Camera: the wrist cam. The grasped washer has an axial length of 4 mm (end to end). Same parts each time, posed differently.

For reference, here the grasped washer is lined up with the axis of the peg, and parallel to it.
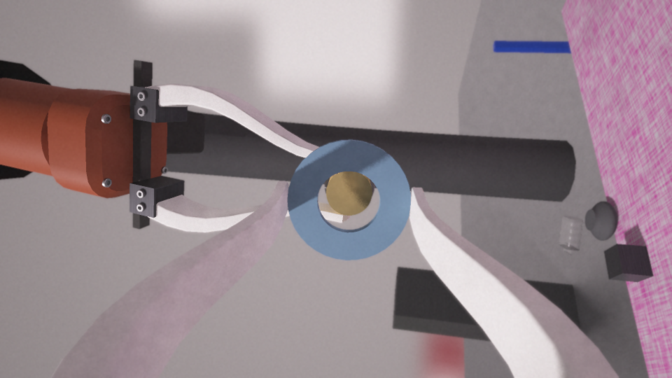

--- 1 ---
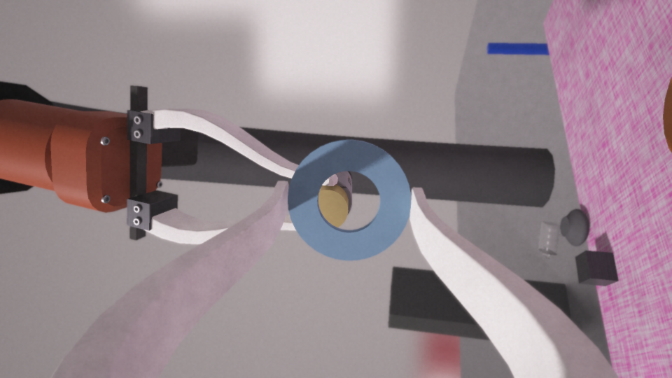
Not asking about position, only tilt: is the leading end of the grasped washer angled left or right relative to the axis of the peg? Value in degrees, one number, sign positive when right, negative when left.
2

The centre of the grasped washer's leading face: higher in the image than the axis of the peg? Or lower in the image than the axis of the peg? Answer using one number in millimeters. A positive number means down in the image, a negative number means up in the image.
-12.8

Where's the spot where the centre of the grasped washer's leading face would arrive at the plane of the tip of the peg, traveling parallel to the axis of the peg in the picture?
(349, 186)

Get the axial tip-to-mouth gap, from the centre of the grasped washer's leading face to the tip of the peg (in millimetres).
28.6 mm

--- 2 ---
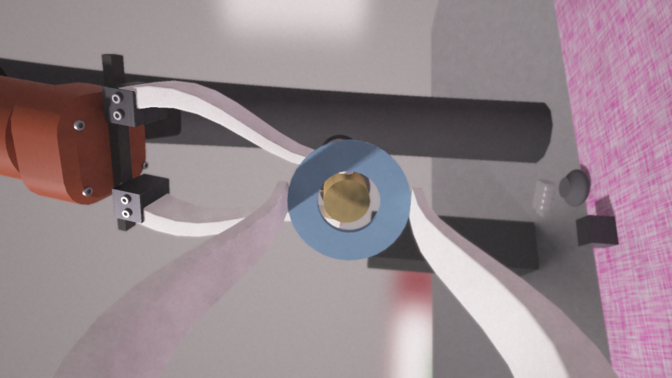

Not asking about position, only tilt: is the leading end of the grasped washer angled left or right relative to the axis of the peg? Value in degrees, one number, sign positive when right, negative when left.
3

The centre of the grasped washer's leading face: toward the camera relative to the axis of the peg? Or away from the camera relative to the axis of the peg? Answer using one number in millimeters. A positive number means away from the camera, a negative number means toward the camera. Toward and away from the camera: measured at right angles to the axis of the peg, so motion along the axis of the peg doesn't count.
-5.1

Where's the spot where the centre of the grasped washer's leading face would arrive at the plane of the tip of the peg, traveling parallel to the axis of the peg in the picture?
(347, 191)

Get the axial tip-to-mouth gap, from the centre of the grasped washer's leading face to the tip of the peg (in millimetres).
10.3 mm

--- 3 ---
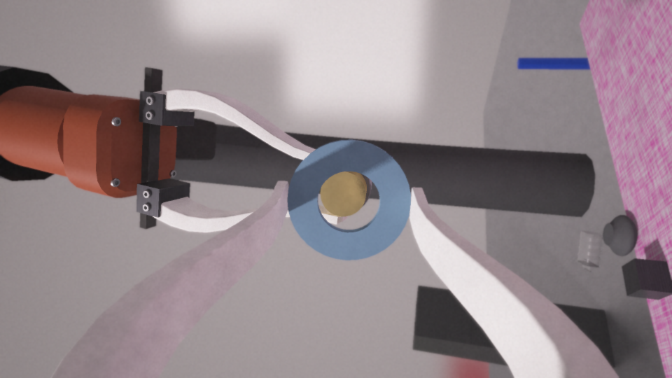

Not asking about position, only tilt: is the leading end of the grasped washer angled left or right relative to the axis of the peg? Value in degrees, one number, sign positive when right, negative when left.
-4

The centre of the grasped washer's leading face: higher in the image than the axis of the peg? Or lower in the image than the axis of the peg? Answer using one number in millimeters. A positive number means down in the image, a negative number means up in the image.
-0.2

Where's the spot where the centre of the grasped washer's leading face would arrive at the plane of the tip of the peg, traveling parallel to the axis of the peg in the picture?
(351, 194)

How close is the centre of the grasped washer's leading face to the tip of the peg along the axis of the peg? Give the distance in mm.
Can't tell exactly from nearly end-on: about 8 to 27 mm. A look from the side would settle it.

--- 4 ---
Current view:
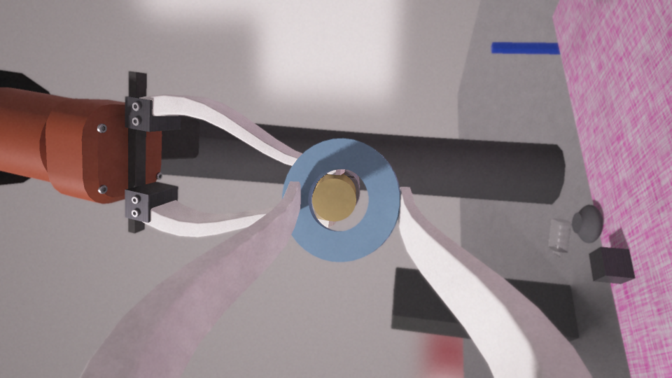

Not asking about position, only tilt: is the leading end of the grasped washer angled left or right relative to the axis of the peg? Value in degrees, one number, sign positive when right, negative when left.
16

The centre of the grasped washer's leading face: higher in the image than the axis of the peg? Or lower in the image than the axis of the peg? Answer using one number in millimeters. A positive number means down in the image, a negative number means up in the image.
-5.3

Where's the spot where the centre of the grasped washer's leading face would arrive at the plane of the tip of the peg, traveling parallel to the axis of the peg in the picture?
(341, 189)

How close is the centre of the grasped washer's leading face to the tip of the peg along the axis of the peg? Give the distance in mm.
Can't tell exactly from nearly end-on: about 14 to 34 mm. A look from the side would settle it.

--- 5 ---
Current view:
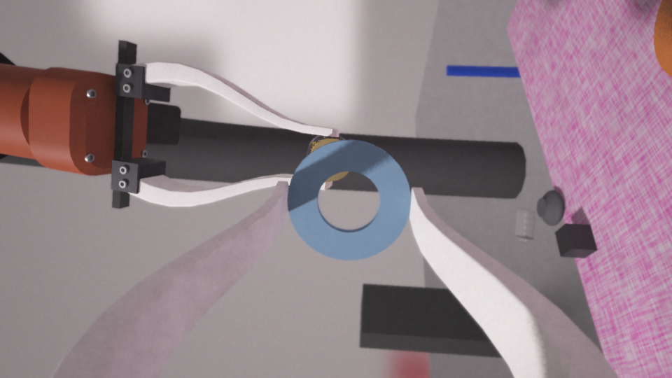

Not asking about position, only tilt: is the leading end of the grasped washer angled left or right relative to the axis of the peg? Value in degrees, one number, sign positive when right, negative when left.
6

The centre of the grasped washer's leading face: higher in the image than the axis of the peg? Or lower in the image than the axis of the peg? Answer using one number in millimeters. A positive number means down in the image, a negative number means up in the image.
15.4

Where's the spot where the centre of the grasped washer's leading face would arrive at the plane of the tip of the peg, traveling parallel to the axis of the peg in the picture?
(343, 189)

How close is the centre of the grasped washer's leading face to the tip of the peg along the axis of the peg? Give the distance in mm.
Can't tell exactly from nearly end-on: about 24 to 44 mm. A look from the side would settle it.
